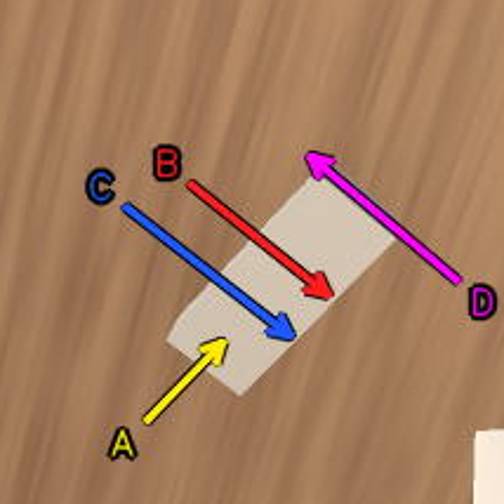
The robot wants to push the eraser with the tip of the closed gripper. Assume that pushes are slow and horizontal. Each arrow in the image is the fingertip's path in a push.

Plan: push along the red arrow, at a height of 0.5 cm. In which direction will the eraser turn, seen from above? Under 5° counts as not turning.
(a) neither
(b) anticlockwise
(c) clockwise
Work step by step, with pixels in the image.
The push goes from [190, 184] to [327, 294].
In the image, it goes mostly right.
The center of mass is at [283, 278].
The push's line passes above the center of mass.
Pushing right, above the center of mass, turns it clockwise.
Answer: c
